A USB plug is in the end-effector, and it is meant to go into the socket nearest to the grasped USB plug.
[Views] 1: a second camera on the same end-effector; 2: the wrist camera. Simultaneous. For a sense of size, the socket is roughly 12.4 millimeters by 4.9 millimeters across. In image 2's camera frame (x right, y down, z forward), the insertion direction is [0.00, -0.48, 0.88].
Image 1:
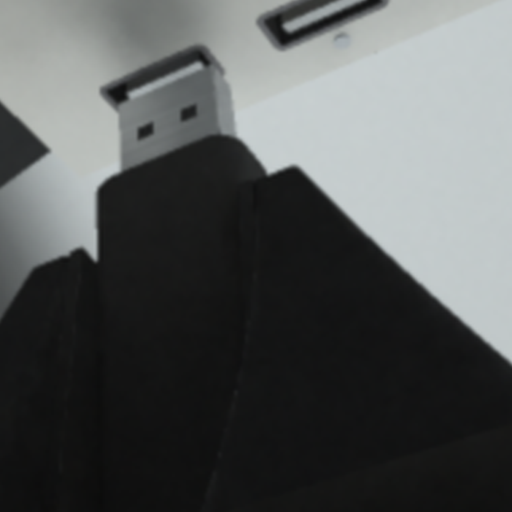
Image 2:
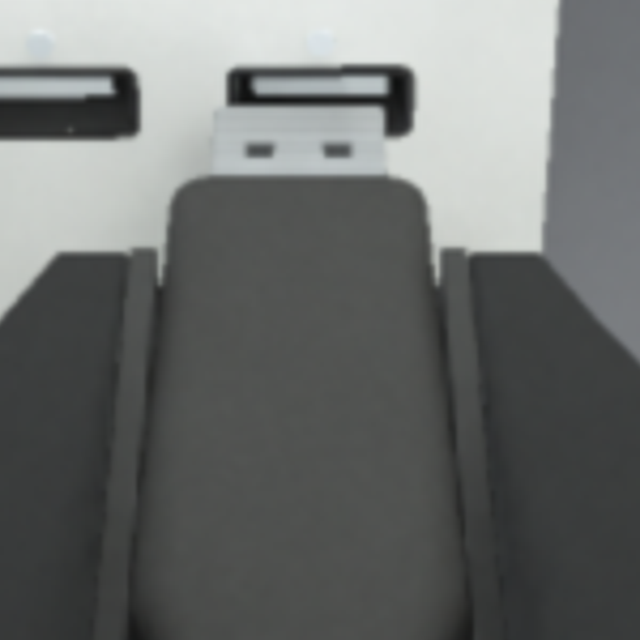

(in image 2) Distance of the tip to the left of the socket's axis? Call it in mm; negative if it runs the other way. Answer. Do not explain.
2
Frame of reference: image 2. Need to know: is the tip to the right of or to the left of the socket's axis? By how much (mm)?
2 mm left
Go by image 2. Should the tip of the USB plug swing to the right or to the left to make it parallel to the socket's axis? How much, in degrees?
0°
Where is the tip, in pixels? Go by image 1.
(174, 95)
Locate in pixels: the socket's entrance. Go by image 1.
(162, 81)
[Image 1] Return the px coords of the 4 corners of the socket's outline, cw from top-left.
(104, 90), (199, 47), (220, 73), (126, 114)
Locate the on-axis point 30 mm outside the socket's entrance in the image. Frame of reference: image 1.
(178, 311)
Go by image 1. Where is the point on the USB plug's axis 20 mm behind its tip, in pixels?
(186, 243)
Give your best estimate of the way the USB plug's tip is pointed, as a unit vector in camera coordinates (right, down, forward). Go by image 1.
[-0.07, -0.69, 0.72]
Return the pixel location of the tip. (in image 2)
(298, 130)
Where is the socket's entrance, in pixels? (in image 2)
(320, 102)
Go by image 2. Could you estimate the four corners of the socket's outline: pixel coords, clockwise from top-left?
(235, 74), (405, 73), (404, 129), (236, 130)
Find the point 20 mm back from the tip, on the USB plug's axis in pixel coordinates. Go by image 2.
(298, 310)
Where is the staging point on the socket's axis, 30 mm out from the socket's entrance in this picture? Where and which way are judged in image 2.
(325, 379)
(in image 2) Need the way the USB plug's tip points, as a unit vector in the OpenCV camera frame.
[0.00, -0.48, 0.88]
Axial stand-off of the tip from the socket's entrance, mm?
3 mm
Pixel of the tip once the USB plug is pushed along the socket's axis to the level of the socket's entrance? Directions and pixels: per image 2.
(298, 106)
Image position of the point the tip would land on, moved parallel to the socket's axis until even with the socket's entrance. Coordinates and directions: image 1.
(172, 74)
